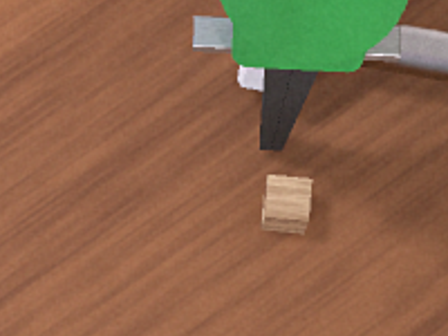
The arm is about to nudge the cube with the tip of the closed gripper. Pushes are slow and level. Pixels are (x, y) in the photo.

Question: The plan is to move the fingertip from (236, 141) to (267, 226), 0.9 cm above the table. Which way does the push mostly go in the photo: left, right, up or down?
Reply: down

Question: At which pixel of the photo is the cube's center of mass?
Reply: (286, 204)

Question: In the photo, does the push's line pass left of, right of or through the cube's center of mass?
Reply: Left of it

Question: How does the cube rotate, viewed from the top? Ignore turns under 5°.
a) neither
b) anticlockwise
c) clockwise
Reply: b
